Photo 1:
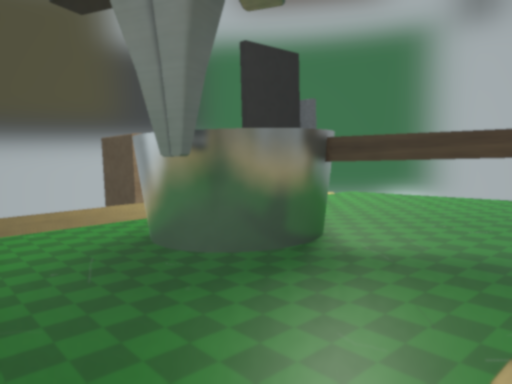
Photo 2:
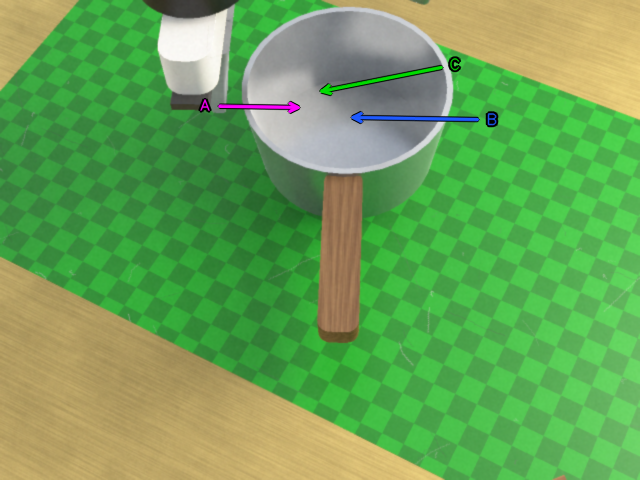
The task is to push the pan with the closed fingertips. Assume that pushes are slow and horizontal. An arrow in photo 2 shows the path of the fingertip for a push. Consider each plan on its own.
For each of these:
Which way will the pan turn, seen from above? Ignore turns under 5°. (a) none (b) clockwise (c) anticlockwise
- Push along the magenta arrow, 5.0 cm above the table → a
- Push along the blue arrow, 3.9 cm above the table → a
